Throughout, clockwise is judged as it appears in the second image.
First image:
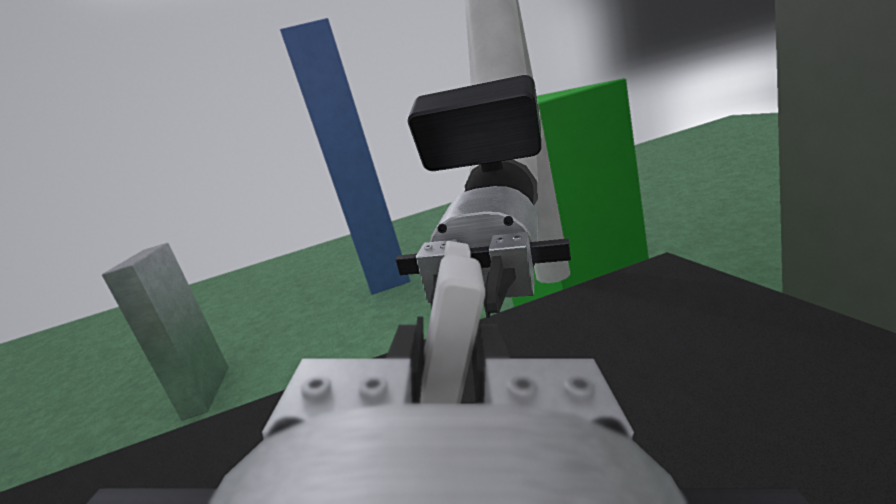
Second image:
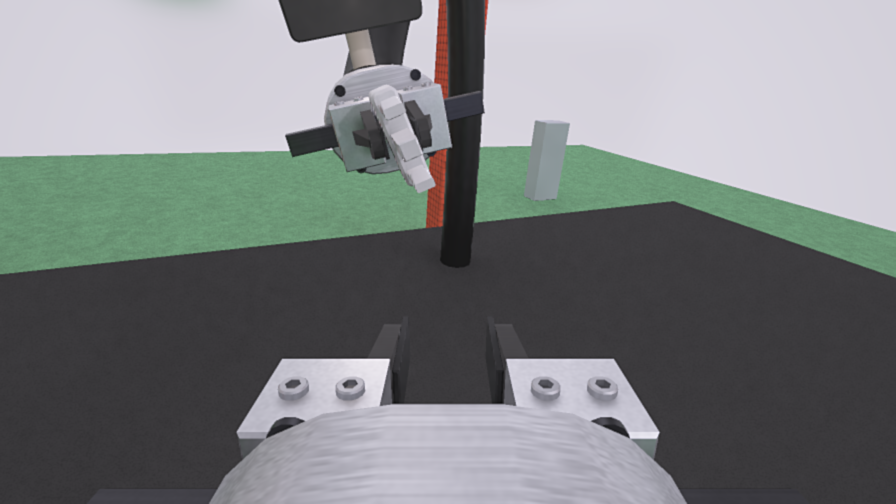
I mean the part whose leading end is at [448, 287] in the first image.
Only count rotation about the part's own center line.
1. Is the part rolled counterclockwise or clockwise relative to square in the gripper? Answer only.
counterclockwise
